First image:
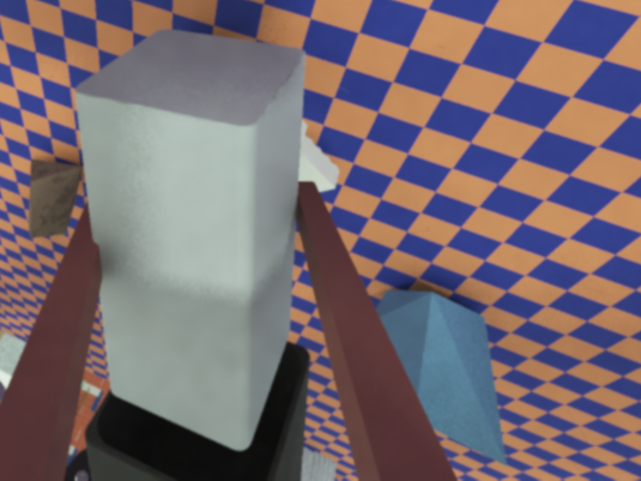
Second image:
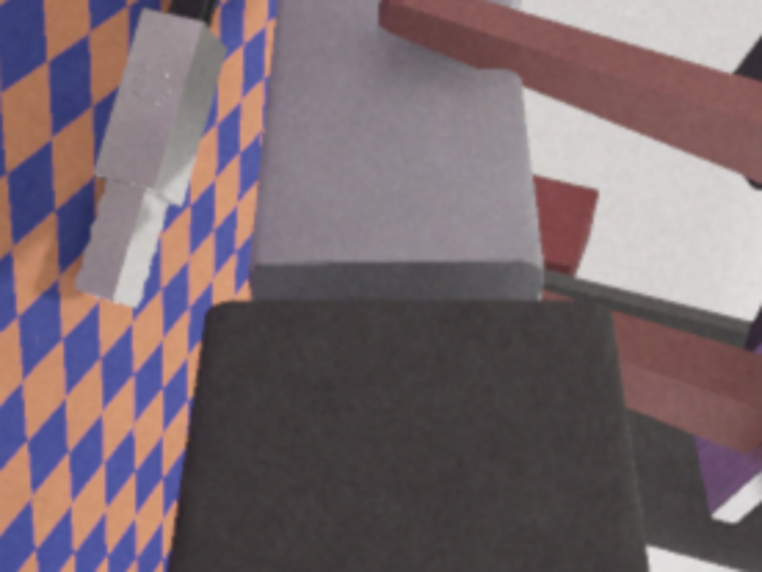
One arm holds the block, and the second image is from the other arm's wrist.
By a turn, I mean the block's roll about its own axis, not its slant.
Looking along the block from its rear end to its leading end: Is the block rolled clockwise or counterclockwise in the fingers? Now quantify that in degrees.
Clockwise, 25 deg
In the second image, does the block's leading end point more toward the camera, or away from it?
Toward
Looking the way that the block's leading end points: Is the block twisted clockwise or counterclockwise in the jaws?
Clockwise
